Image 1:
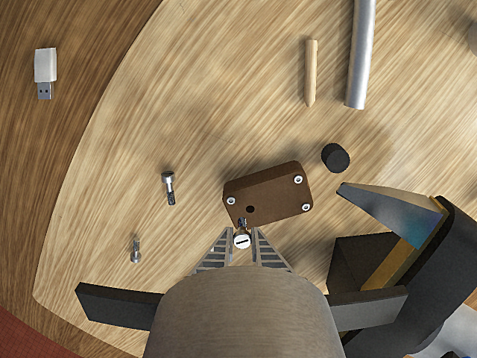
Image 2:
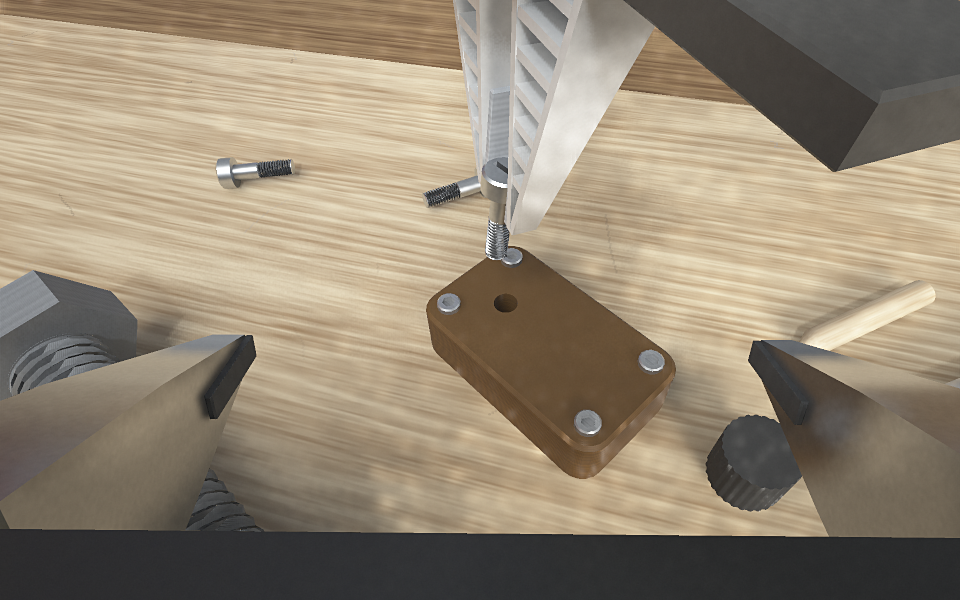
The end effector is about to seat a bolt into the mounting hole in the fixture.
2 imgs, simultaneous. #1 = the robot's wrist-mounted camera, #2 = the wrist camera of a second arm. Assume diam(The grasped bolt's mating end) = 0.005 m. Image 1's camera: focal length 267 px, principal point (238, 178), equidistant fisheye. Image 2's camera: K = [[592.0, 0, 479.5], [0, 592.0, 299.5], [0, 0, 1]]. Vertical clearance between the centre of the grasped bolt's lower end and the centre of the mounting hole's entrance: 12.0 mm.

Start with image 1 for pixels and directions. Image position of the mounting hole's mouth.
(250, 209)
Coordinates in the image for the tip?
(241, 220)
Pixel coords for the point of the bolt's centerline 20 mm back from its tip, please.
(242, 239)
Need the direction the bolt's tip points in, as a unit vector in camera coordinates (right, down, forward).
[0.00, -0.34, 0.94]
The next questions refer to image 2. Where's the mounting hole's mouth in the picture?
(505, 303)
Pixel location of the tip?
(495, 252)
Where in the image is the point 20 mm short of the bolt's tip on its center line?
(505, 180)
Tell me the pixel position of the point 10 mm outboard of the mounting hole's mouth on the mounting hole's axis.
(505, 275)
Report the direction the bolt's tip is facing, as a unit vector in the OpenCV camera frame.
[-0.07, 0.65, 0.76]
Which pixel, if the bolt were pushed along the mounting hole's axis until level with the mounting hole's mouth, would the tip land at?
(496, 287)
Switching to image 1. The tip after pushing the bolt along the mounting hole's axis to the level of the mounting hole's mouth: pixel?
(241, 209)
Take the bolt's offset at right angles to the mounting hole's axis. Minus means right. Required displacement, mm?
-5 mm
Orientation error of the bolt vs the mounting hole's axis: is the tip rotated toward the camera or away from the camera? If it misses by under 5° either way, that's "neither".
away
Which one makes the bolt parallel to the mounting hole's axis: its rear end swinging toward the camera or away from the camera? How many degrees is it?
away, 7°
